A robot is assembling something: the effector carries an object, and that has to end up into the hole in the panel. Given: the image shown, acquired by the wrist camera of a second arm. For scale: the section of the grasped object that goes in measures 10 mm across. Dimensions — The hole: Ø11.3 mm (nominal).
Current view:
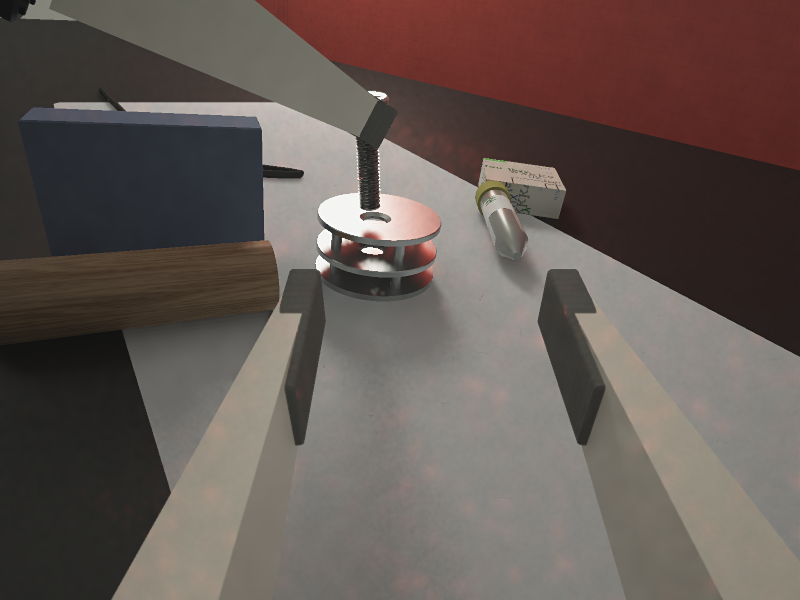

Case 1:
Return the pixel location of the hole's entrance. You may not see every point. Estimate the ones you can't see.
(375, 217)
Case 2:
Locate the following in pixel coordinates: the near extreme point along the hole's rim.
(375, 222)
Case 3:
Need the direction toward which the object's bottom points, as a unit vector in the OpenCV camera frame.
[0.00, 0.83, 0.56]
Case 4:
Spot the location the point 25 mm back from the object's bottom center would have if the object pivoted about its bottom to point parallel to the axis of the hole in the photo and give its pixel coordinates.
(374, 152)
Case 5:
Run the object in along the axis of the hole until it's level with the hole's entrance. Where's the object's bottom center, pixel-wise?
(368, 222)
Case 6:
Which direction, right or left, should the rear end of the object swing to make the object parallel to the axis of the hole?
right
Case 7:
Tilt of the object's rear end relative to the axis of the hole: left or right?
left
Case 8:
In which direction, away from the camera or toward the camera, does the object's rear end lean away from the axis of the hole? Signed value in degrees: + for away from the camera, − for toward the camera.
-3
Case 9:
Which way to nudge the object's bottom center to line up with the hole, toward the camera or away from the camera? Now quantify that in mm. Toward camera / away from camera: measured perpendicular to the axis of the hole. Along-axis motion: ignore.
away, 6 mm
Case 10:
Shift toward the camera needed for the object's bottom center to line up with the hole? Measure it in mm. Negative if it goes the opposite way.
-6
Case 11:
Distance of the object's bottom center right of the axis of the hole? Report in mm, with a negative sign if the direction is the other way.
-3
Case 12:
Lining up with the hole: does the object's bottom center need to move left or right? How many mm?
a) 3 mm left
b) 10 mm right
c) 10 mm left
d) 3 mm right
d
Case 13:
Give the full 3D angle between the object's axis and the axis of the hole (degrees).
7°
